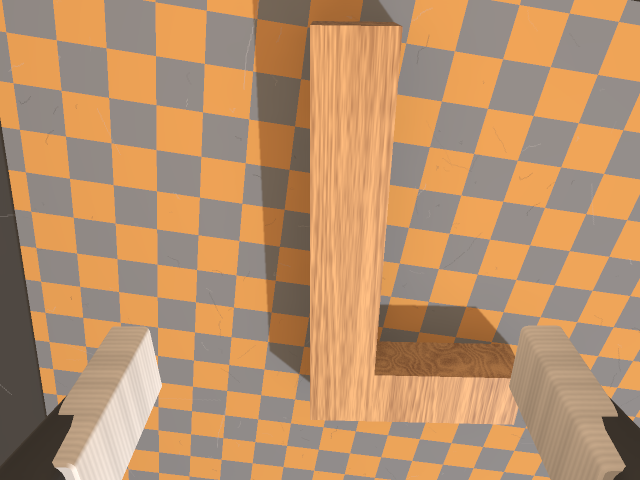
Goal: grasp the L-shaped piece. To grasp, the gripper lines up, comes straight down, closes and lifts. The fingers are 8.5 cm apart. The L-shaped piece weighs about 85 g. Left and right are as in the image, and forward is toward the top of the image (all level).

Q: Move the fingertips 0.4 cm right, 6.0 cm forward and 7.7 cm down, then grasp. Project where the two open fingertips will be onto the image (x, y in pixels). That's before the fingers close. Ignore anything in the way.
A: (215, 53) and (478, 48)

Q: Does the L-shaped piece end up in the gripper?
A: Yes
